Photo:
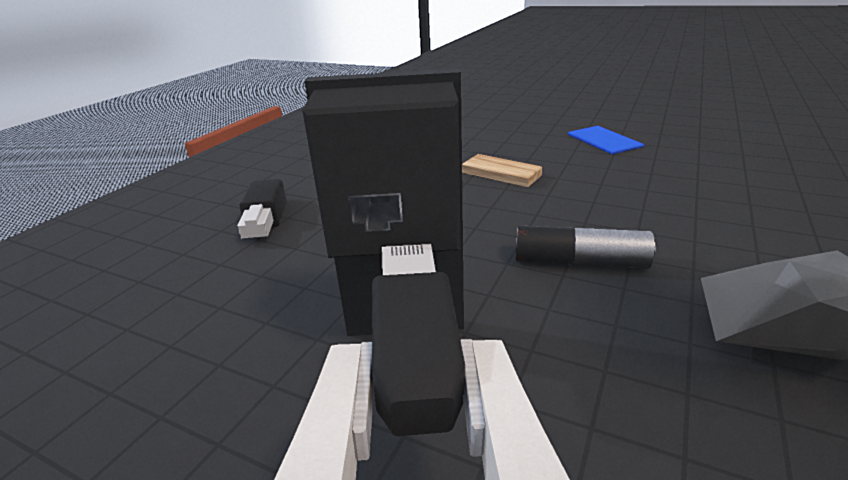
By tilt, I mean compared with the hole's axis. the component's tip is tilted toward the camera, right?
yes
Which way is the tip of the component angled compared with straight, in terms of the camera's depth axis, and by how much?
Toward the camera, 4°
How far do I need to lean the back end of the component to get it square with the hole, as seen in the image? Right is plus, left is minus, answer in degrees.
-4°
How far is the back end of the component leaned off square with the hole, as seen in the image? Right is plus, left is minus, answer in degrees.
4°
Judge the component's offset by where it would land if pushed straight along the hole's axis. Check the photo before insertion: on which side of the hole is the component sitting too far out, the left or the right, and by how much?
The right, 8 mm
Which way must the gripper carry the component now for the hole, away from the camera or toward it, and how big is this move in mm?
Toward the camera, 8 mm.
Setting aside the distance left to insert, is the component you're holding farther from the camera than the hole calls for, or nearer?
Farther
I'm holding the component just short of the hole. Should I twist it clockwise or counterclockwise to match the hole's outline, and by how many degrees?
Counterclockwise, 2 degrees.
